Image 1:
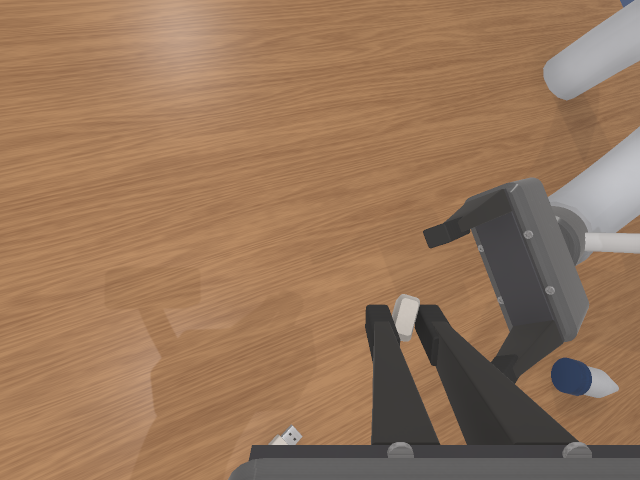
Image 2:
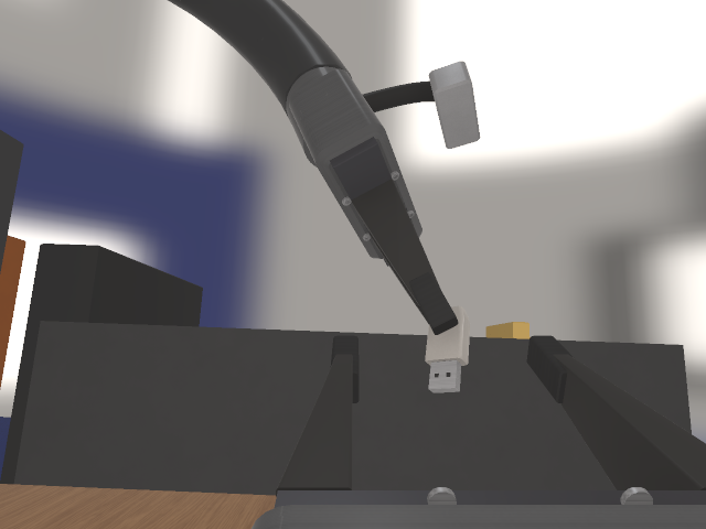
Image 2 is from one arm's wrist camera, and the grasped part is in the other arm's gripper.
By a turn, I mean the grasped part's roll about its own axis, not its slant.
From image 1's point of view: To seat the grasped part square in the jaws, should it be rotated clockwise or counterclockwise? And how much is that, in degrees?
17 deg counterclockwise
